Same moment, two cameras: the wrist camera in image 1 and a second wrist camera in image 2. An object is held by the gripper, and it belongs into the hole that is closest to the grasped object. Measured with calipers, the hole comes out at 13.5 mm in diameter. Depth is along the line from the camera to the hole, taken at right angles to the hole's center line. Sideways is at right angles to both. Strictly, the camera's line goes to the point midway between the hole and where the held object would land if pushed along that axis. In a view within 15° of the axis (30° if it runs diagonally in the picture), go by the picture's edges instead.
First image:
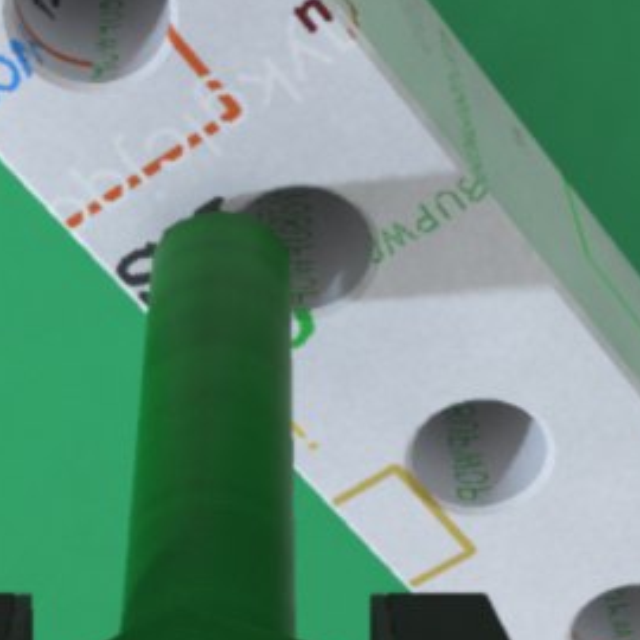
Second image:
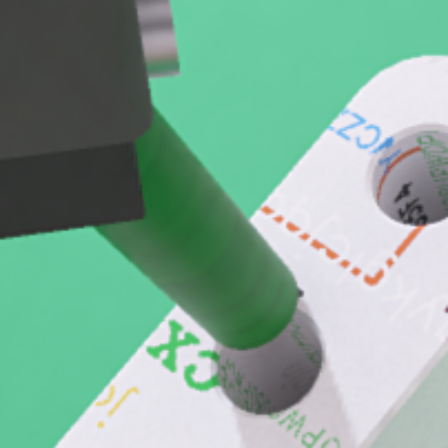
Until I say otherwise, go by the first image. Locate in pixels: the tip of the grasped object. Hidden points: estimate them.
(221, 257)
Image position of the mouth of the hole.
(299, 253)
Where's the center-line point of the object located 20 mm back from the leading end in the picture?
(216, 398)
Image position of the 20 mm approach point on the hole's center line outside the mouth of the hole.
(309, 383)
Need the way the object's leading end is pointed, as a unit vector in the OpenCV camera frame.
[0.02, -0.59, 0.80]
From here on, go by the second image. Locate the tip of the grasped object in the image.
(255, 307)
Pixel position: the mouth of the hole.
(267, 360)
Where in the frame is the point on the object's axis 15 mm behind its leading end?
(203, 253)
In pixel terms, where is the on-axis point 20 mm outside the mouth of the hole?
(206, 291)
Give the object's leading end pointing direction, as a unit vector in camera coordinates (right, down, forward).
[0.32, 0.36, 0.88]
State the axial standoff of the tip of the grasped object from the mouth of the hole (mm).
0
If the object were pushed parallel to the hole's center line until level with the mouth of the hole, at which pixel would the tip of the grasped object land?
(256, 309)
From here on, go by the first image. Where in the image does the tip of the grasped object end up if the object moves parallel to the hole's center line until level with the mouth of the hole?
(221, 255)
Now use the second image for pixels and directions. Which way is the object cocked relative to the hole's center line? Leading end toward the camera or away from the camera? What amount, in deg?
3° toward
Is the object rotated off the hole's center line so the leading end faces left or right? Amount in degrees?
2° right
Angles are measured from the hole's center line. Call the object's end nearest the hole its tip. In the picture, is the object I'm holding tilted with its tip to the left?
No
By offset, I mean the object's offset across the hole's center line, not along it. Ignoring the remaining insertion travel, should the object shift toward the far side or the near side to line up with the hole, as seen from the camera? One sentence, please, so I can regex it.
It should shift toward the near side.
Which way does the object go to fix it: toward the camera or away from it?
Toward the camera, 6 mm.
